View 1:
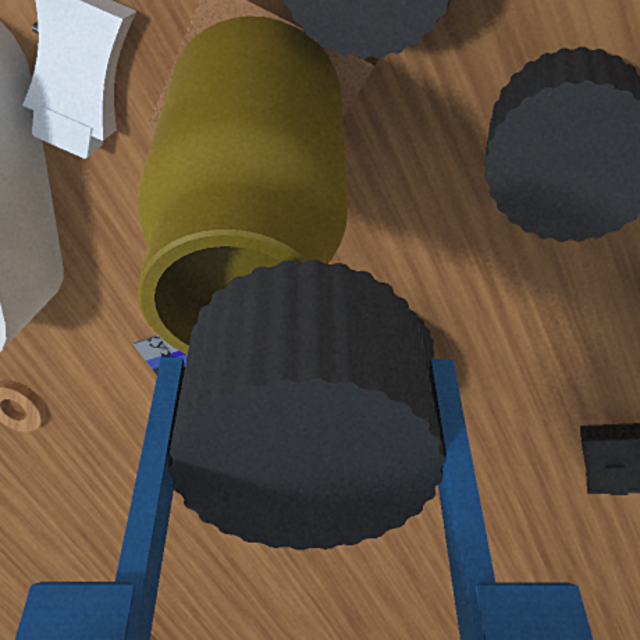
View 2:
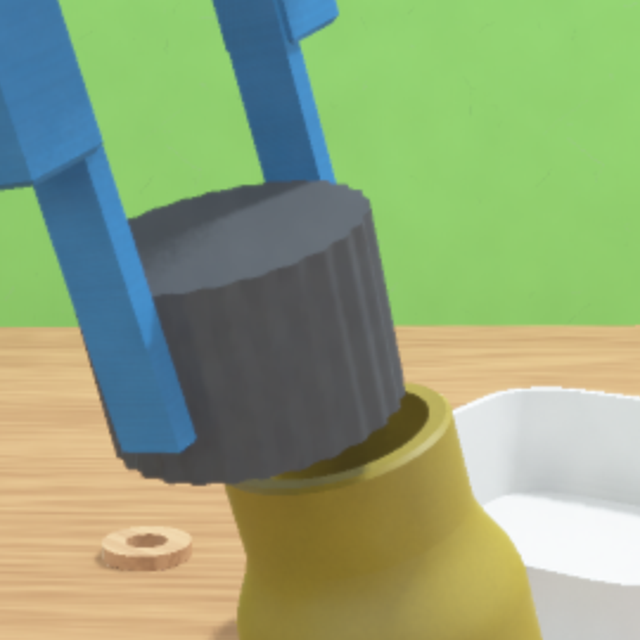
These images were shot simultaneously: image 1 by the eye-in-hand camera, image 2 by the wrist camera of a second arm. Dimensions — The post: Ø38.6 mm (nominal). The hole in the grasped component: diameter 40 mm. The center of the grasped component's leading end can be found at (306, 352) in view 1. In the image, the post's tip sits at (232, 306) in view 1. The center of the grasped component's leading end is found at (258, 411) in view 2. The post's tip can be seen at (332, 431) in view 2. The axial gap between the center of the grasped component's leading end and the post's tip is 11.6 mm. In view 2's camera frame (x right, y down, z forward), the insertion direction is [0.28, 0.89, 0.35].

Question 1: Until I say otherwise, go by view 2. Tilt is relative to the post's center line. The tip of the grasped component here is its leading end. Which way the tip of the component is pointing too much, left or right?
It points too much to the left.
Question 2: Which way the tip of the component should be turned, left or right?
It should be turned to the right.
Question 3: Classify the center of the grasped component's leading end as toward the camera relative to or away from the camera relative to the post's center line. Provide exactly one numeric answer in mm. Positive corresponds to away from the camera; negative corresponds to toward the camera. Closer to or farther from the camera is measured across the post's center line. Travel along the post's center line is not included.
-11.4
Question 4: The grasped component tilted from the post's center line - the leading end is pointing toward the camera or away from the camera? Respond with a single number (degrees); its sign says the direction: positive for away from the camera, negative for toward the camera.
3
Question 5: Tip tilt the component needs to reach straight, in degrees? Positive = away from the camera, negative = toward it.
-3°
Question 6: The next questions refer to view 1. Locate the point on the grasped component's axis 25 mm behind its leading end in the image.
(307, 456)
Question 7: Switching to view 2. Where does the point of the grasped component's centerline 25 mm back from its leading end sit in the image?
(221, 258)
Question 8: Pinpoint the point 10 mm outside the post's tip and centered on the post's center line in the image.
(317, 376)
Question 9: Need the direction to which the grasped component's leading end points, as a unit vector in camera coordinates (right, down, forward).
[0.22, 0.89, 0.40]
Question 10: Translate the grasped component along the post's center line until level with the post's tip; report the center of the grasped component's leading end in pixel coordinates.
(278, 478)
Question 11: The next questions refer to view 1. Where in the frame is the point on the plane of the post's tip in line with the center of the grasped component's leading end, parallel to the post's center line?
(307, 310)
